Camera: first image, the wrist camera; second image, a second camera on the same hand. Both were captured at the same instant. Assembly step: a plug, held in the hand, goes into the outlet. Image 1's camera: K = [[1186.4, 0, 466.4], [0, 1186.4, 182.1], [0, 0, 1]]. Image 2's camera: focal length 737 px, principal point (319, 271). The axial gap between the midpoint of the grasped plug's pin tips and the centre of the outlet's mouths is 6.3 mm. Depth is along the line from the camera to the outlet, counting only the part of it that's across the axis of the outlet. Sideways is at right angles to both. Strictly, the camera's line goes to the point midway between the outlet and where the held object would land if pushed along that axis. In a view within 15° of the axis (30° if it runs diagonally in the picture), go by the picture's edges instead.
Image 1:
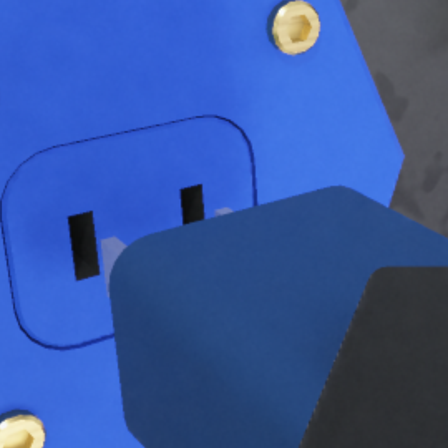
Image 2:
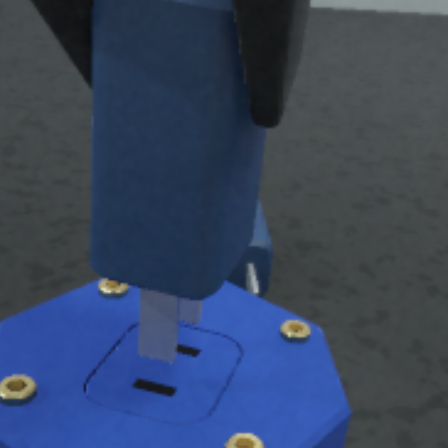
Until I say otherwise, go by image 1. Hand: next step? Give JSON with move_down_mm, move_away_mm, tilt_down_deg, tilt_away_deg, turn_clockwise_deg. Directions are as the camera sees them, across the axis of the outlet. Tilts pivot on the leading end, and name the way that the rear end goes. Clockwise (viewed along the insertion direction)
{"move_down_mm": 0.1, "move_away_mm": -0.1, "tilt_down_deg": 0, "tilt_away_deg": 0, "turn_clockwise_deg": 0}
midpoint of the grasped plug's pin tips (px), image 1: (167, 249)
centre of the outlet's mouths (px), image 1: (140, 231)
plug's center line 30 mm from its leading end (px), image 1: (318, 361)
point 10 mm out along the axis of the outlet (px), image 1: (181, 261)
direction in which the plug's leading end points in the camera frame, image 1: [-0.62, -0.28, 0.73]
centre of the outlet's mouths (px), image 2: (168, 367)
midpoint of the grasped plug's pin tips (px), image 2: (170, 338)
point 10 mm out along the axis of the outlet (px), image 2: (171, 321)
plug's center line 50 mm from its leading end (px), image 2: (191, 58)
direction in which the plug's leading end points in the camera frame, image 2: [-0.16, 0.87, 0.47]
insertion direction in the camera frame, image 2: [-0.15, 0.87, 0.47]
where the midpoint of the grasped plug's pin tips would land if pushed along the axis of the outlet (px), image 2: (168, 366)
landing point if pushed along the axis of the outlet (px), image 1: (141, 230)

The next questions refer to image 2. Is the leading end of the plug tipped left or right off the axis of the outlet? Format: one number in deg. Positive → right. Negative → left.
0

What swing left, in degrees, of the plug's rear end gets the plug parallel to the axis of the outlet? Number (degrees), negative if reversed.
0
